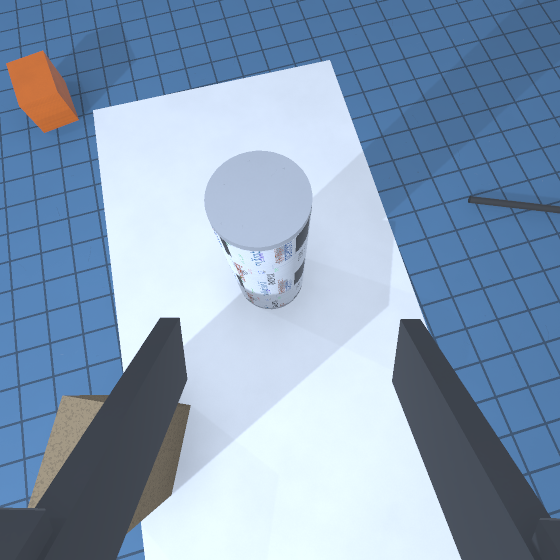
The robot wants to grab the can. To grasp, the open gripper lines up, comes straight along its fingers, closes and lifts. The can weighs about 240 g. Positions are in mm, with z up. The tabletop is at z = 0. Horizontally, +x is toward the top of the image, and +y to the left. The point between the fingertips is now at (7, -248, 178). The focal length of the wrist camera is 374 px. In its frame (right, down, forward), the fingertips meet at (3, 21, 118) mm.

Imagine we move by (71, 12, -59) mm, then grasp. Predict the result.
It's held firmly, and lifts cleanly.

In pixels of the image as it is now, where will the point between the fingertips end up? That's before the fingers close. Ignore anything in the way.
(265, 223)

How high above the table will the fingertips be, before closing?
118 mm
